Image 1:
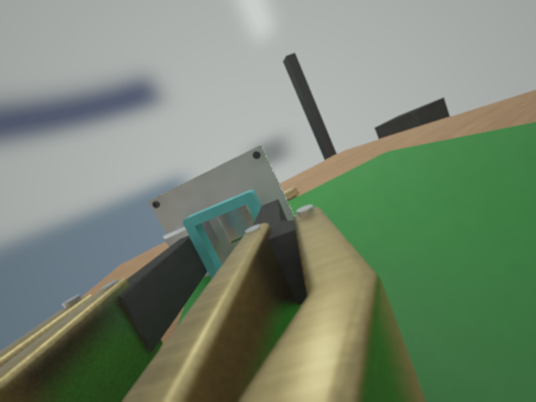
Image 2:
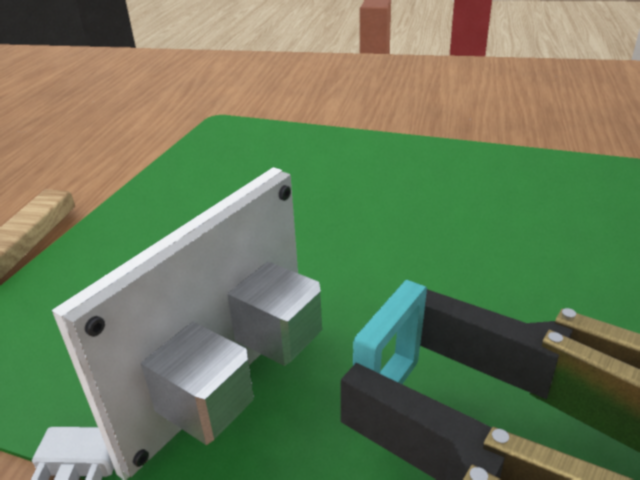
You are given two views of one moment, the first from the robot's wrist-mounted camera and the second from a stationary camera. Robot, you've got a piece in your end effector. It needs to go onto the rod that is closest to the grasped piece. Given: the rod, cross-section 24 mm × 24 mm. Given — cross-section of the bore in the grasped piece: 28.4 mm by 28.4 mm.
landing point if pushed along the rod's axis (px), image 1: (245, 219)
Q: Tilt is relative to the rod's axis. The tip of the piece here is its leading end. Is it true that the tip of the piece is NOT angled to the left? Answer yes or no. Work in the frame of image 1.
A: no
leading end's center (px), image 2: (379, 347)
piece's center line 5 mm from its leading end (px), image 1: (233, 238)
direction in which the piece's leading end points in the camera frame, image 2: [-0.83, -0.30, 0.47]
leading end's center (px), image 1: (235, 235)
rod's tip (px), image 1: (237, 222)
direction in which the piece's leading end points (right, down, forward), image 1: [0.04, -0.20, 0.98]
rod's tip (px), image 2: (306, 325)
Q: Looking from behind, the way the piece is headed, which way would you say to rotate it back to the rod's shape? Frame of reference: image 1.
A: Counterclockwise.
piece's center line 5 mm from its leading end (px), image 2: (391, 352)
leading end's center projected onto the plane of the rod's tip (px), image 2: (314, 318)
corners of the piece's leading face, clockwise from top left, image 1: (187, 216), (253, 188), (282, 253), (219, 277)
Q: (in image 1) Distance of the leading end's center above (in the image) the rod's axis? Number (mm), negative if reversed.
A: 1.9
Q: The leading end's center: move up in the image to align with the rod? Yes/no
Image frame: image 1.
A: no
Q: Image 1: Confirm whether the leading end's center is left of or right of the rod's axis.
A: right
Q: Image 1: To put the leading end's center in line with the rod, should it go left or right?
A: left
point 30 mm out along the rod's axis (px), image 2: (375, 357)
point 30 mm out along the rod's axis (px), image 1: (225, 239)
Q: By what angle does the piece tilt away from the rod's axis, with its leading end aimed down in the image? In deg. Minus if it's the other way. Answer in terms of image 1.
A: 0
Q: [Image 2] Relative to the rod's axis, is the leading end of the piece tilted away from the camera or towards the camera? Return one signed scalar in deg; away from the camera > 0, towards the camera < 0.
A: -2
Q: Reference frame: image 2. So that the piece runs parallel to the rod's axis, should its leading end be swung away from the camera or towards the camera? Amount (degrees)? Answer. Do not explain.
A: away, 2°
